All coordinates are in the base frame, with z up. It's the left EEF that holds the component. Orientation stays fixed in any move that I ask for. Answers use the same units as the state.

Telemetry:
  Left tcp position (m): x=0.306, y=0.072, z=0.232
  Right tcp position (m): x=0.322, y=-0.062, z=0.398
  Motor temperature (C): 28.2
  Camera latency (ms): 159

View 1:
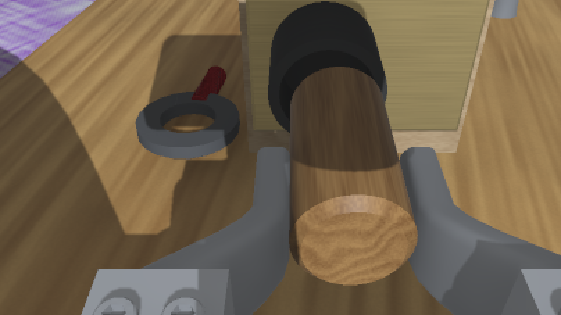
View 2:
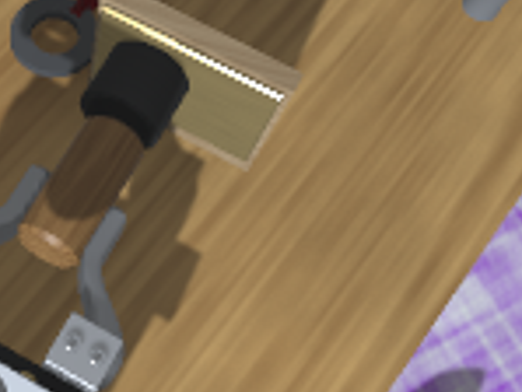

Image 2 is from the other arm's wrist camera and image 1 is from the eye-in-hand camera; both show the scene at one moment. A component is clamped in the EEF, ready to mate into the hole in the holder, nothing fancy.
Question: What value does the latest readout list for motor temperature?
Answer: 28.2 C
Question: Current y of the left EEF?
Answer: 0.072
